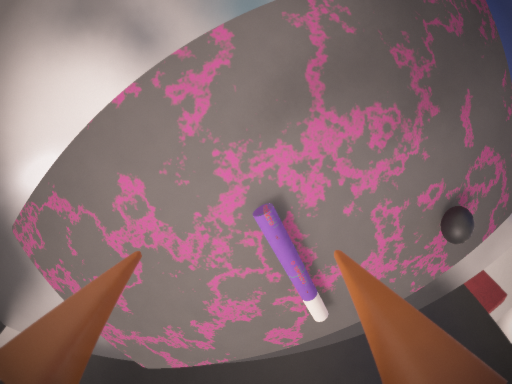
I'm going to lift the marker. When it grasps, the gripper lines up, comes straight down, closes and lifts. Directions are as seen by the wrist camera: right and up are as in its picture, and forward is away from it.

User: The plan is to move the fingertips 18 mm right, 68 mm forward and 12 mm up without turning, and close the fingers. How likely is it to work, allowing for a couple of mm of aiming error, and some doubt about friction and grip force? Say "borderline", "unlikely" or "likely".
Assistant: borderline

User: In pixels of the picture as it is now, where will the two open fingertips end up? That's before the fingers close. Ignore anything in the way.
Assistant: [207, 215] and [326, 212]

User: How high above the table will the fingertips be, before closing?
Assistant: 8 mm
